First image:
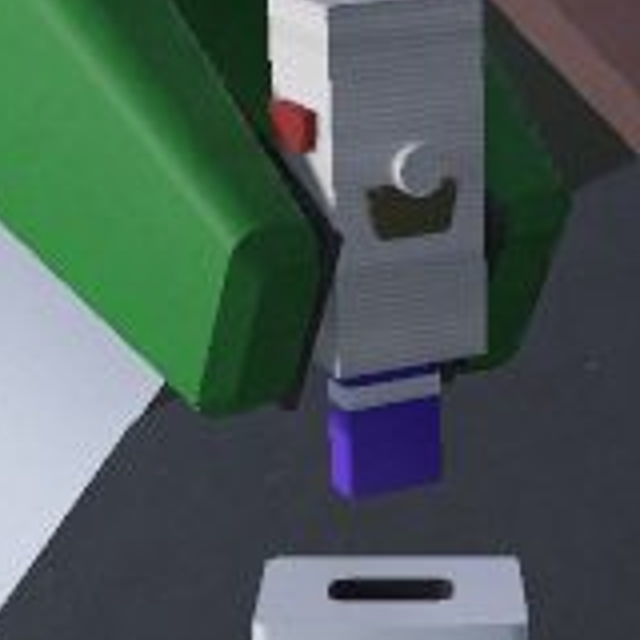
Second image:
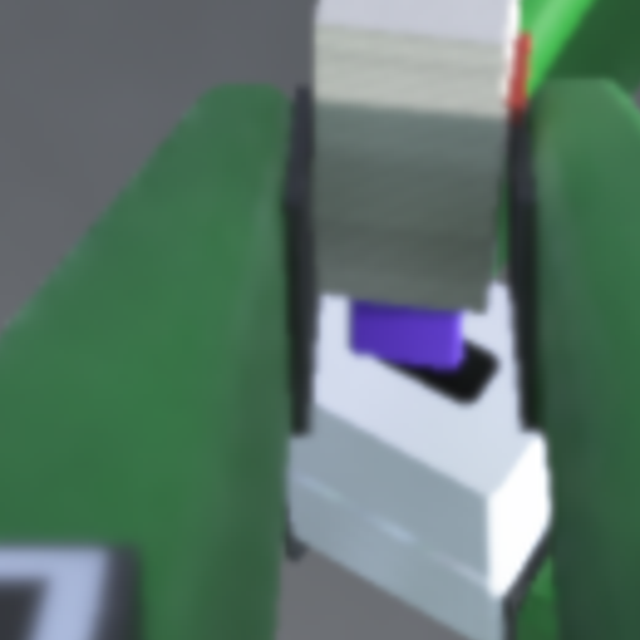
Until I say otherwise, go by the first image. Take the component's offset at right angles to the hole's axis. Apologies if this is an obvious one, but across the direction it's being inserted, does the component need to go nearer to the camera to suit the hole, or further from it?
nearer
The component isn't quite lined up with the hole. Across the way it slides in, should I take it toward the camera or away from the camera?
toward
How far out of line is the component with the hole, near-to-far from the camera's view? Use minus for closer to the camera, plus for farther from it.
+4 mm
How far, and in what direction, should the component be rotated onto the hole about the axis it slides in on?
25 degrees clockwise
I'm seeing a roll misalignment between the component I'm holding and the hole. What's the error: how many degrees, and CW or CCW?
25° CCW
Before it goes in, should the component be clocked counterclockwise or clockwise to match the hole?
clockwise
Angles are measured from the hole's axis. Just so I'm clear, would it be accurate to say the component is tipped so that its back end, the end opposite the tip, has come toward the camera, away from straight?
Yes
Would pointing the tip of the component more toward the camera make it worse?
No
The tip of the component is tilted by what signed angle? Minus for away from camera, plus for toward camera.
-6°
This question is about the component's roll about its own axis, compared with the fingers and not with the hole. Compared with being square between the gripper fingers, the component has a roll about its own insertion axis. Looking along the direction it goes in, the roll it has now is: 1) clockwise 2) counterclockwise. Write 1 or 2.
1
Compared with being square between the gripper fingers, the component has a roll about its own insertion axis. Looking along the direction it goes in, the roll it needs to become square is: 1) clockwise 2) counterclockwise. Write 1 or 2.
2
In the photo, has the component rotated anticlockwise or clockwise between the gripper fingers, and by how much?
It has rotated 7° clockwise between the fingers.
